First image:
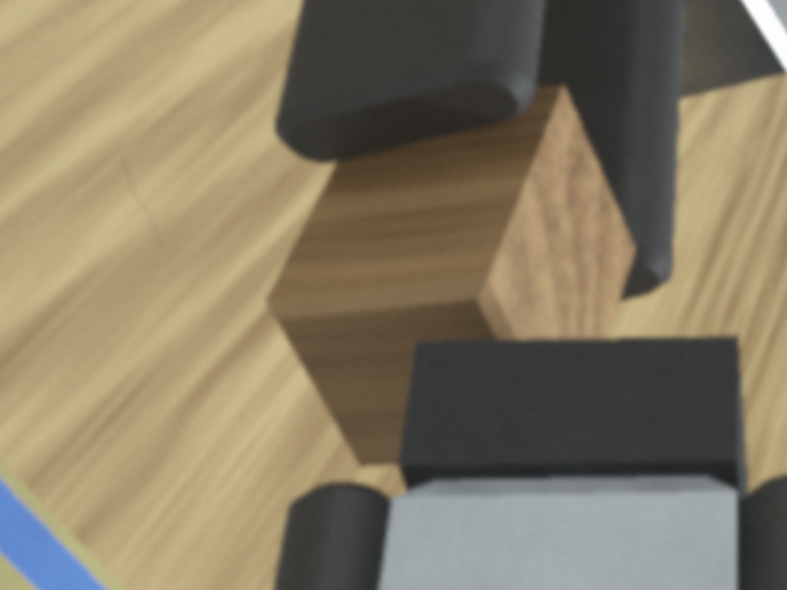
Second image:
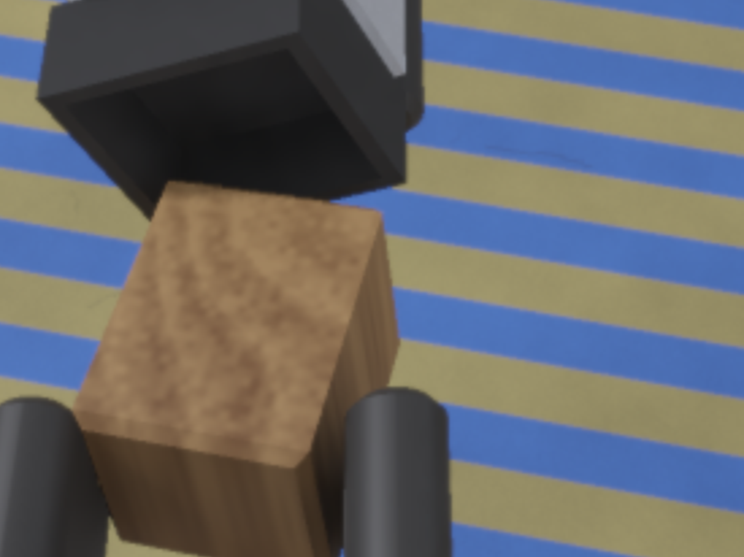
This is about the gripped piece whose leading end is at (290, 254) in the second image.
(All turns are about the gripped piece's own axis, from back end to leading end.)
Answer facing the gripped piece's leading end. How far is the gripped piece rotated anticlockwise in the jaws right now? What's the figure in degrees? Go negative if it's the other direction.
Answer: -3
